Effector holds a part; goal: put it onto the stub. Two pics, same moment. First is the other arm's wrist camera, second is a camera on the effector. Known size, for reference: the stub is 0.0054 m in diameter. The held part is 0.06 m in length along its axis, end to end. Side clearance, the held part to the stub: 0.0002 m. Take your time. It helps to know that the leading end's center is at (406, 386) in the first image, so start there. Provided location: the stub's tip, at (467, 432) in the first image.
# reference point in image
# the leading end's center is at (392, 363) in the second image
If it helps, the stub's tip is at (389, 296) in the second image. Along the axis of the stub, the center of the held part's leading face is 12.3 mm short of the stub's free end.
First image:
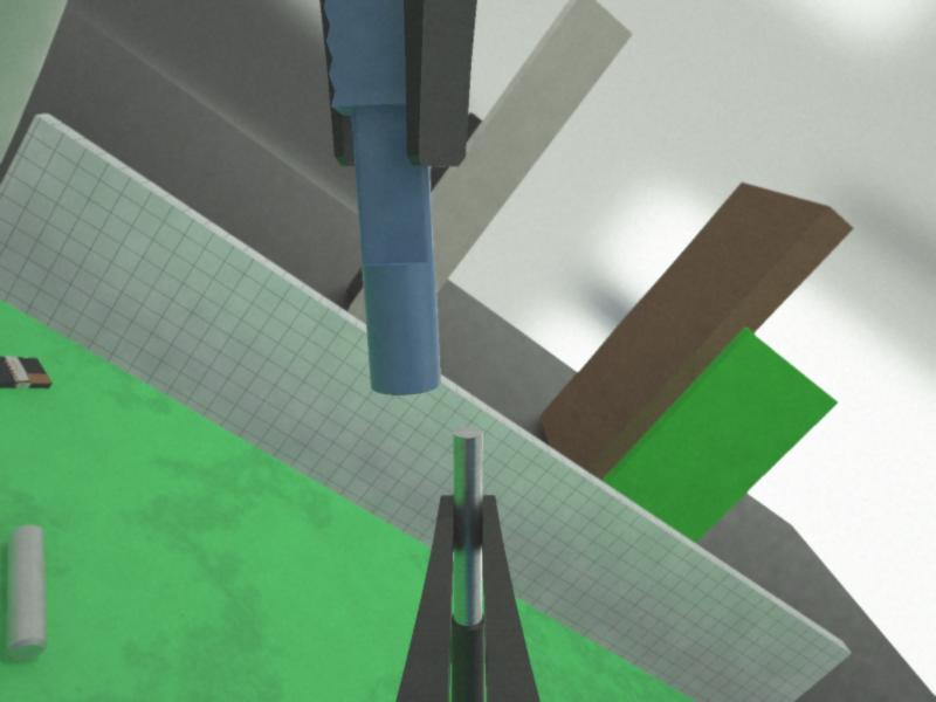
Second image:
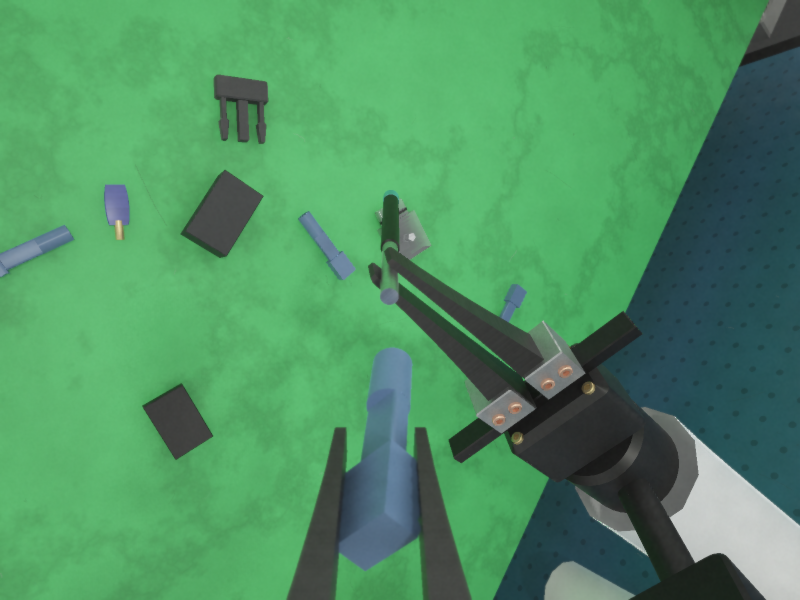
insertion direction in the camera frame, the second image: [-0.01, -0.45, 0.89]

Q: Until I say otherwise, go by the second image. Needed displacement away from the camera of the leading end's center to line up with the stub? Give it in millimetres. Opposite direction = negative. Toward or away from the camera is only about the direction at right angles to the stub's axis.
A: -15.0
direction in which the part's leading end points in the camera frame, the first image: [0.04, 0.98, 0.21]

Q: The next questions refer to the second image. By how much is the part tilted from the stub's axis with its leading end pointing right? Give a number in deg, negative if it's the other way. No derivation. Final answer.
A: 3

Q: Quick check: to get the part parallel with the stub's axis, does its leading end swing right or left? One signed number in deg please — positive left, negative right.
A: 3

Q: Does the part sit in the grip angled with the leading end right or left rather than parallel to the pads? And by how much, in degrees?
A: 4° right
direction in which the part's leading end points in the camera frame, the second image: [0.04, -0.44, 0.89]
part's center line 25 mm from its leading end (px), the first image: (396, 225)
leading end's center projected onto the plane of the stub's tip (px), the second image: (392, 341)
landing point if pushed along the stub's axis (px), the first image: (407, 458)
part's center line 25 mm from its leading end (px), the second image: (386, 420)
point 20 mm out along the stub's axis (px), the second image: (388, 331)

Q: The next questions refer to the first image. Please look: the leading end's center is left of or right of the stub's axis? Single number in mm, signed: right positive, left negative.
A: -10.3

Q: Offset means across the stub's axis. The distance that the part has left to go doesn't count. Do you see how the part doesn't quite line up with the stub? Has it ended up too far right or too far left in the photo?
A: It's ended up too far left.

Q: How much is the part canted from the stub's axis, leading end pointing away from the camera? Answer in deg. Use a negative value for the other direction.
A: -2

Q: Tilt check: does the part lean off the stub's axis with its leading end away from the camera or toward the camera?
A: toward
